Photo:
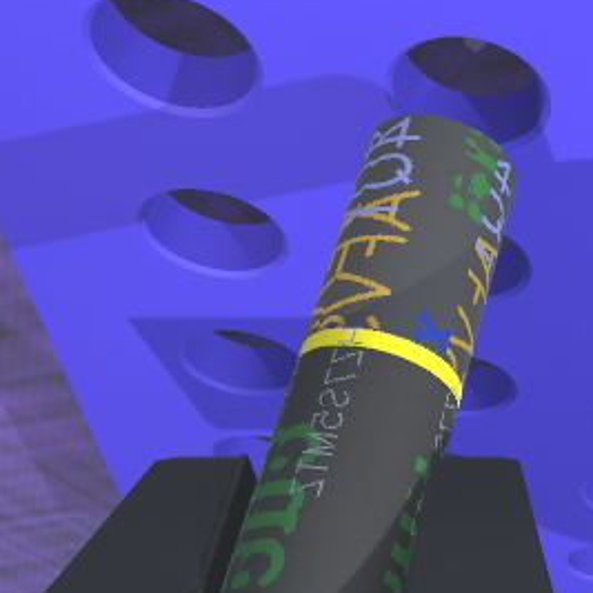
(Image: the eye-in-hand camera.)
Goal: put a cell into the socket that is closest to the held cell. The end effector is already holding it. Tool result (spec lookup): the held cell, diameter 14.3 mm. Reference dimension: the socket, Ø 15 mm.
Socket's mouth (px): [468, 98]
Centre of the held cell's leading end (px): [444, 163]
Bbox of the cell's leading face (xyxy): [371, 110, 517, 210]
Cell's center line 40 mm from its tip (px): [334, 535]
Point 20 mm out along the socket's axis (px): [449, 263]
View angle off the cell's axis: 53 degrees
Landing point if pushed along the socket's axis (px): [451, 106]
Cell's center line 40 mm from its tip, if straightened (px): [397, 537]

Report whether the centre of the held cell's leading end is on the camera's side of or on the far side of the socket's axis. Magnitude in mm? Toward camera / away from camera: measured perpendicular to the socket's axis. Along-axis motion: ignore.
Far side, 1.5 mm

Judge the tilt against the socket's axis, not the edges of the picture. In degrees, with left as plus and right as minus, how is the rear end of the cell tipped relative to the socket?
+7°

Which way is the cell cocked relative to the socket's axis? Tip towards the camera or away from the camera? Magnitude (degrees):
Towards, 3 degrees

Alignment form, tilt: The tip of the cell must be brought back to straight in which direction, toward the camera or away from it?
The tip must be brought back 3° away from the camera.
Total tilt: 8 degrees
